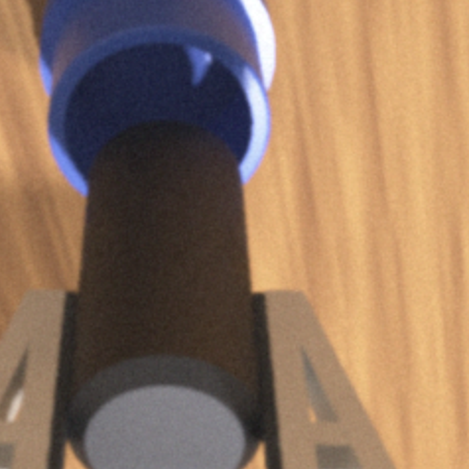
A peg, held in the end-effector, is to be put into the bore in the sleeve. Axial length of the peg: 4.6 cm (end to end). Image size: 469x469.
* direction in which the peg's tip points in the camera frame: [0.02, -0.63, 0.77]
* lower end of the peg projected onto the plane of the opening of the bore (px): (164, 173)
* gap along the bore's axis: 1.3 mm
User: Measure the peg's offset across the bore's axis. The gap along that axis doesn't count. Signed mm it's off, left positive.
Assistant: -0.6 mm
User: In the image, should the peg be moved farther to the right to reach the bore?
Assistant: No
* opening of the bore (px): (158, 129)
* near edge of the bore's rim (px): (155, 42)
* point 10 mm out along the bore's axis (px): (159, 173)
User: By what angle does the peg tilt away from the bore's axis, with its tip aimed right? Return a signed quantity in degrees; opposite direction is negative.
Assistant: 1
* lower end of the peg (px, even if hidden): (165, 178)
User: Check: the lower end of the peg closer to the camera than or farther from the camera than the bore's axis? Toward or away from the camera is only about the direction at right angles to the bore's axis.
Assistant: farther
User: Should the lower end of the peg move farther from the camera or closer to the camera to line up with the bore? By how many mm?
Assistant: 6.4 mm closer
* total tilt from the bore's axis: 1°
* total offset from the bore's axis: 6.4 mm
